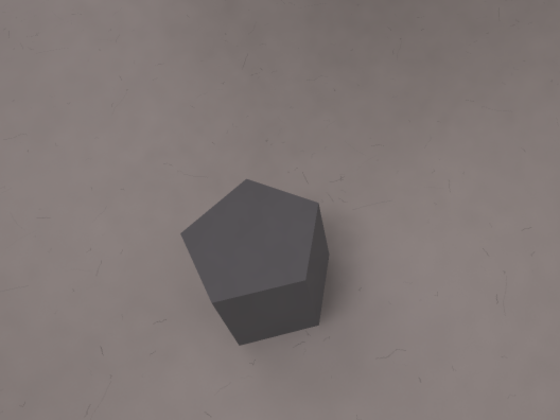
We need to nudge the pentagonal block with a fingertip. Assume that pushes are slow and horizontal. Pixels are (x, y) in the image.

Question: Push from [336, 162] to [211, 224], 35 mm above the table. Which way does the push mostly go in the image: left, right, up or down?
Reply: left

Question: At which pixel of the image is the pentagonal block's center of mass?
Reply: [263, 263]

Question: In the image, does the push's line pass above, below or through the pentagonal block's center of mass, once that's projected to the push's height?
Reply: Above it

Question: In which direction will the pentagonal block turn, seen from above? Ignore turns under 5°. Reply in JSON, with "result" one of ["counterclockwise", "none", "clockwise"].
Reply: {"result": "counterclockwise"}
